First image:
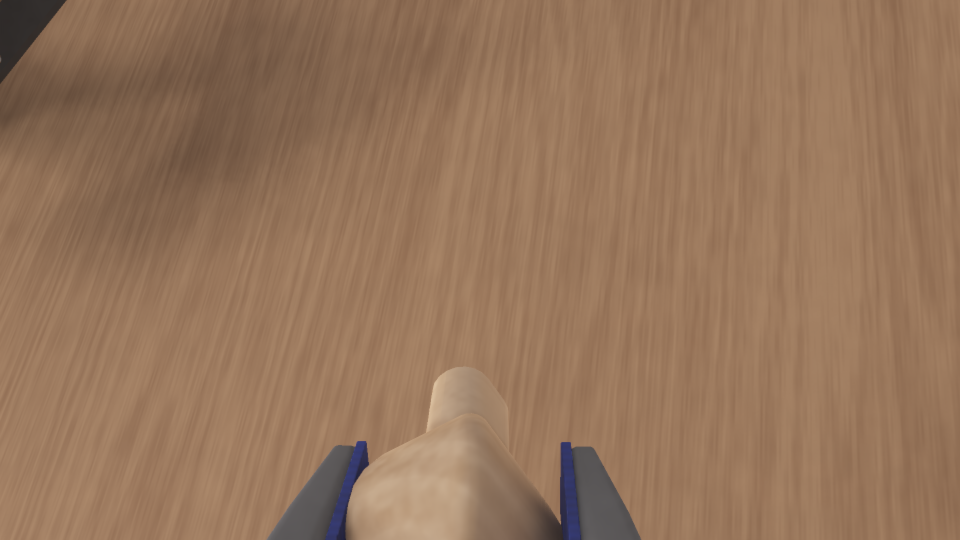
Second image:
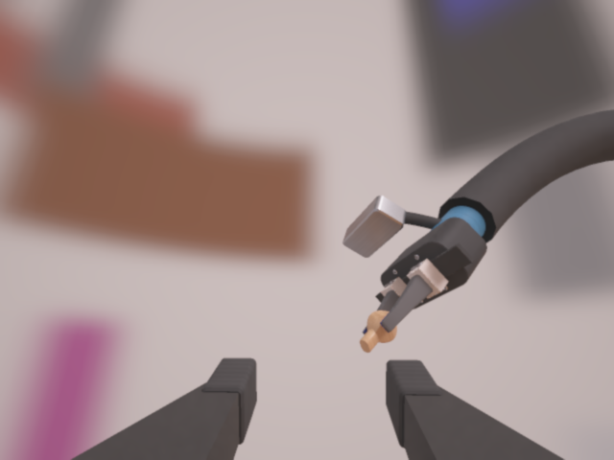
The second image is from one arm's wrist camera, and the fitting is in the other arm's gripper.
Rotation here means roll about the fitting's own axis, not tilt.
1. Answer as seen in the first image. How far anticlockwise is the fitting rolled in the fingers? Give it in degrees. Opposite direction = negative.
30.0
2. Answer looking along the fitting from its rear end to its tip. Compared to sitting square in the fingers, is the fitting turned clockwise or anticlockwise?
anticlockwise
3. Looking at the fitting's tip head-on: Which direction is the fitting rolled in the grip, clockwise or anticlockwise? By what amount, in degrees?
clockwise, 30.0°
